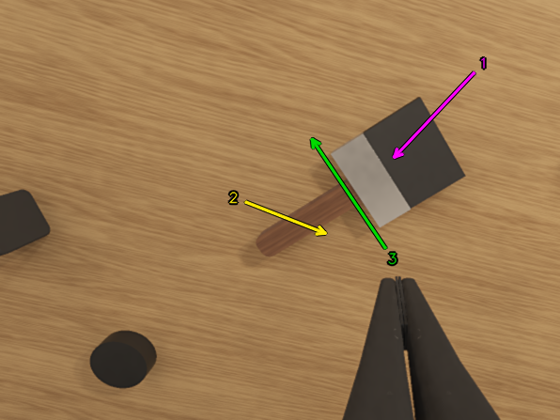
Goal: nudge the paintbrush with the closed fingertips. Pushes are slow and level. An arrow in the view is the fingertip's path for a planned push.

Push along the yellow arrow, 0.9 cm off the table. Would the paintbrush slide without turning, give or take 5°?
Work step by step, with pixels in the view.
The push goes from (246, 202) to (325, 233).
In the view, it goes mostly right.
The center of mass is at (369, 181).
The push's line passes below the center of mass.
Pushing right, below the center of mass, turns it counterclockwise.
Answer: No.
